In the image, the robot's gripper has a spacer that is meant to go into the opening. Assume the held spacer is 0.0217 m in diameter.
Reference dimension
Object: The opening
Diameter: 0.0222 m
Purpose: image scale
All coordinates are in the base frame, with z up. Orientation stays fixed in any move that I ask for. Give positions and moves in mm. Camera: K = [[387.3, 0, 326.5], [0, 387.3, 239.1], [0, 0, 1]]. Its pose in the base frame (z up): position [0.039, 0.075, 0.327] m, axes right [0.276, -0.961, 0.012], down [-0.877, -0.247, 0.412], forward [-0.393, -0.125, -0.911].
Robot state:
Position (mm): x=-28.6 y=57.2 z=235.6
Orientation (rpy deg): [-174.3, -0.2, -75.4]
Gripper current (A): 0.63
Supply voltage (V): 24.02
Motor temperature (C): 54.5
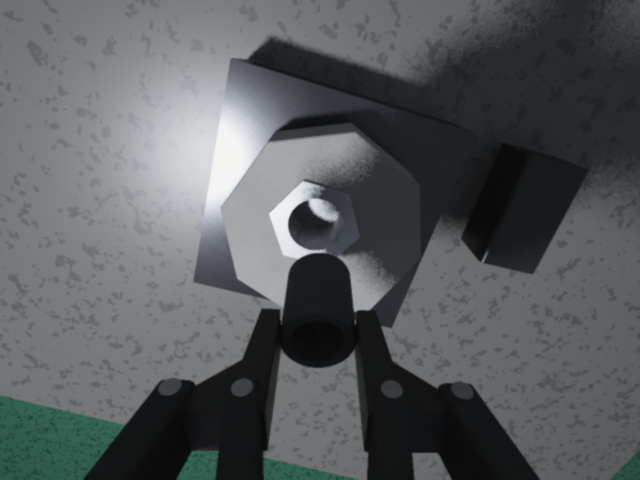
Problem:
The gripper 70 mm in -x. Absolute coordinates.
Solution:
x=-98.6 y=57.2 z=235.6
